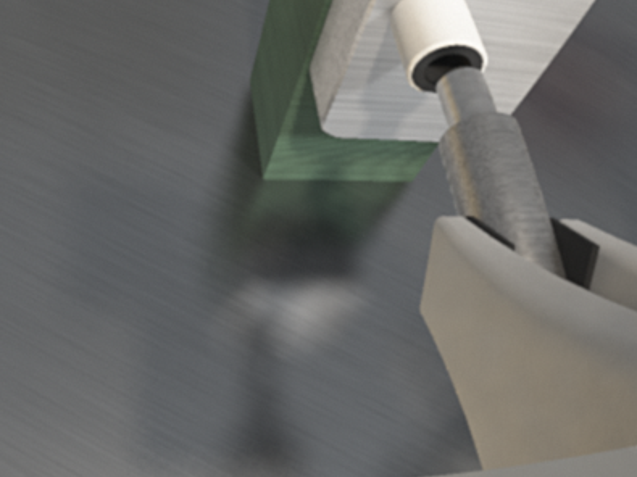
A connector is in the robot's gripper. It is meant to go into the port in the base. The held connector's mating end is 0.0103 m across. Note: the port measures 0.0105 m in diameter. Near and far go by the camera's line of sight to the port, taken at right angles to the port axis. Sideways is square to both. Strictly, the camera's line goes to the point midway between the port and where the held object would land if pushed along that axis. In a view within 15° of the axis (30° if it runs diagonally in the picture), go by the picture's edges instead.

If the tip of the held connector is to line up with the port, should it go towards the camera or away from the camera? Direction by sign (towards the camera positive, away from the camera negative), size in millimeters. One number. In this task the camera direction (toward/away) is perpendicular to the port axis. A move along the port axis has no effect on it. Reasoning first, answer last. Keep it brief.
Tip at (458, 77), port at (447, 69)
Gap along the axis ≈ 4.5 mm
Pushed straight in, it lands at (452, 60)
Its miss has a component of 7.4 px towards the camera
Scale that way ≈ 2.9 px/mm
Offset = 7.4 / 2.9 = 2.6 mm
Answer: -2.6
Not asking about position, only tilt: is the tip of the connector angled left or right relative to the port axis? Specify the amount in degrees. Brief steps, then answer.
Tip at (458, 77)
30 mm back along its center line: (501, 213)
If it were straight, that would be at (499, 213)
The difference has a component of 2.5 px right
At about 5.4 px/mm, that's 2.5 / 5.4 = 0.5 mm
Its rear end leans asin(0.5 / 30) = 1° that way, so its tip points left
Answer: Left, 1°
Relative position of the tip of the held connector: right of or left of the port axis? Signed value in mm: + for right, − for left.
1.6
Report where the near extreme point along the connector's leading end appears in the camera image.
(455, 68)
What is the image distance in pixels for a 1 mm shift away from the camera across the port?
2.9
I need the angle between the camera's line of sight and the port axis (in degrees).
54°
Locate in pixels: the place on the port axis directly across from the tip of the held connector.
(453, 87)
